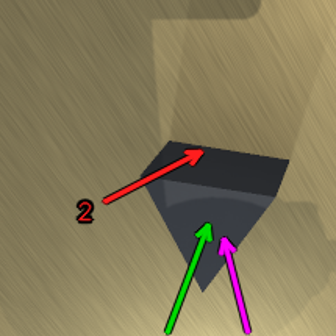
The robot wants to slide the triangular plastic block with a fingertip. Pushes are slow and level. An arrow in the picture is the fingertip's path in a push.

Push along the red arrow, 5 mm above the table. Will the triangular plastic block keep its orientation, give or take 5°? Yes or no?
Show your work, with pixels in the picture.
The push goes from (105, 201) to (200, 152).
In the picture, it goes mostly right.
The center of mass is at (217, 203). Projected to the push's height, it's at (224, 190).
The push's line passes above the center of mass.
Pushing right, above the center of mass, turns it clockwise.
Answer: No
